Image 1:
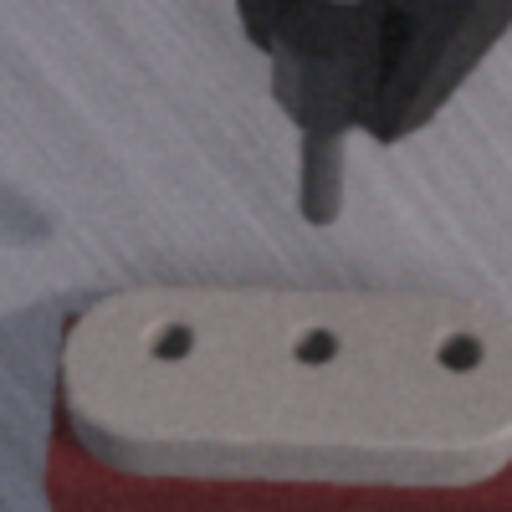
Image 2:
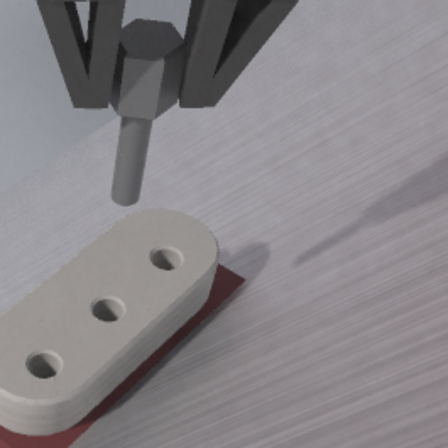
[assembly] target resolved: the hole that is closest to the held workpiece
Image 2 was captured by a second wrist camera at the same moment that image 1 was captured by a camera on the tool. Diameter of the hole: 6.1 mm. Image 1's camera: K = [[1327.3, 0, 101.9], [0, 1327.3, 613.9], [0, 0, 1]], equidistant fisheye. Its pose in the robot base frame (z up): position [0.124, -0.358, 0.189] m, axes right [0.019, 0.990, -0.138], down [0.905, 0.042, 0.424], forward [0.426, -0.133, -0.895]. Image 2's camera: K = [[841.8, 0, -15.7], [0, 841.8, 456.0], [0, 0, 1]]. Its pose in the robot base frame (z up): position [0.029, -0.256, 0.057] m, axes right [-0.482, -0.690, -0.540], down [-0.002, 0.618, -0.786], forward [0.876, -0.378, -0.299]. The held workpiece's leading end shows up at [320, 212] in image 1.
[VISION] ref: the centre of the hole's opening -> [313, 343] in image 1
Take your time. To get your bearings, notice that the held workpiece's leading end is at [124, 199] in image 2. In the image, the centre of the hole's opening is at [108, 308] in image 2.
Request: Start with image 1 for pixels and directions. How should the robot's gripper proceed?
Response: It's lined up and straight, so push it straight in.
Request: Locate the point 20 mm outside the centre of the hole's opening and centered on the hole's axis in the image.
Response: [317, 252]
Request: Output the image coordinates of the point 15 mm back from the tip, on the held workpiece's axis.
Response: [324, 125]
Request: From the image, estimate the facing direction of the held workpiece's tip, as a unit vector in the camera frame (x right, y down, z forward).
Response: [0.11, 0.37, 0.92]
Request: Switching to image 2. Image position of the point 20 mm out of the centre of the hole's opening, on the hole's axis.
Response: [120, 232]
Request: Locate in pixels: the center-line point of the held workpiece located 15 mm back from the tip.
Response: [136, 123]
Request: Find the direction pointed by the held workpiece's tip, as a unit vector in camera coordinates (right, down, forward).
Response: [0.02, 0.54, 0.84]
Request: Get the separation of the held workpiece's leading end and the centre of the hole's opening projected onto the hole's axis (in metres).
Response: 0.028 m
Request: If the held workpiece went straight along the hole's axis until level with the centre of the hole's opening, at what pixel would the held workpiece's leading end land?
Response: [107, 308]
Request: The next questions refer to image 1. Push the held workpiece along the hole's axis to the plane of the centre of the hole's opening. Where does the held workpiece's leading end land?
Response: [314, 343]
